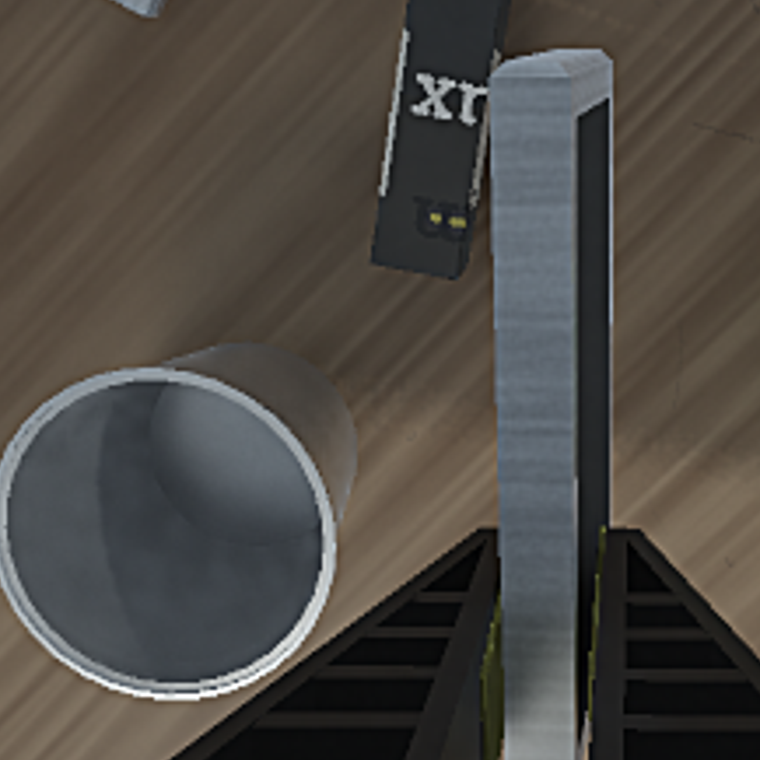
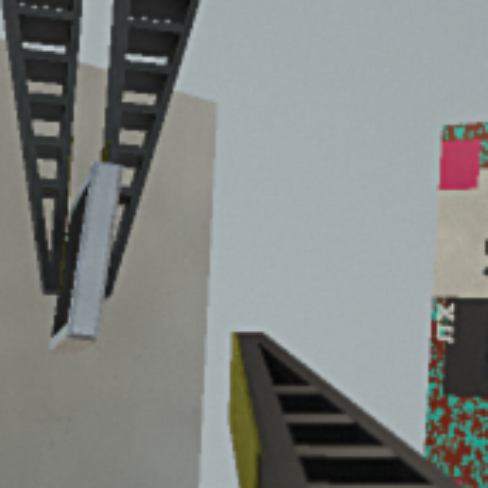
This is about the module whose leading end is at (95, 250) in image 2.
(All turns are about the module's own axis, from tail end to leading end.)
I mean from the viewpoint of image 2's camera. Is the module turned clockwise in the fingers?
Yes
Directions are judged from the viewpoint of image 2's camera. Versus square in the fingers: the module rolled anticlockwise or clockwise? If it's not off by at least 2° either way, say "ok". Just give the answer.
Clockwise
